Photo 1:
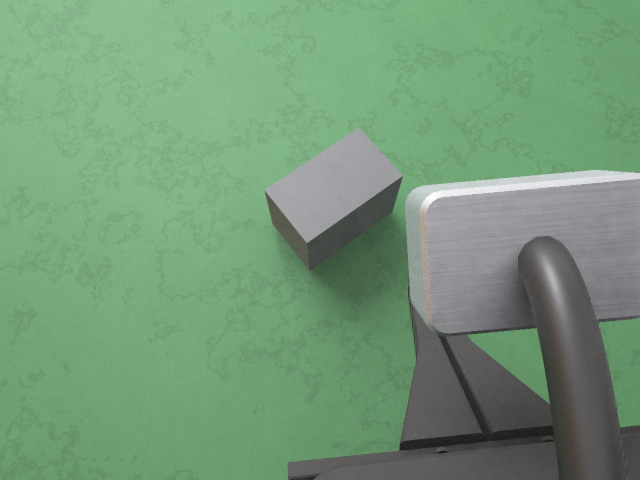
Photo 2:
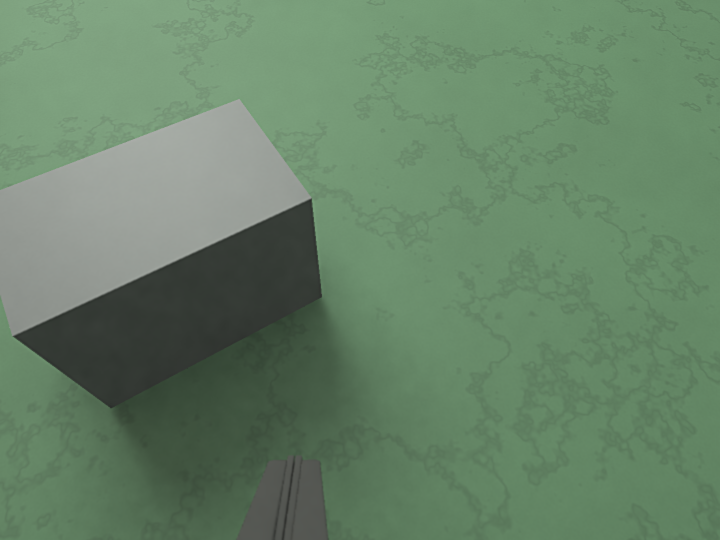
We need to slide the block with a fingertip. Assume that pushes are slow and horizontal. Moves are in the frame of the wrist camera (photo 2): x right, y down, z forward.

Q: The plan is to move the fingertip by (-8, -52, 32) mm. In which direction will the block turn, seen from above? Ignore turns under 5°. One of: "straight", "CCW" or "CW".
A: CCW

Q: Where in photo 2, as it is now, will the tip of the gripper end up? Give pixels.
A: (278, 207)

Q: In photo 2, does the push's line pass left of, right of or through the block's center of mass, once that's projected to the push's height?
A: Right of it
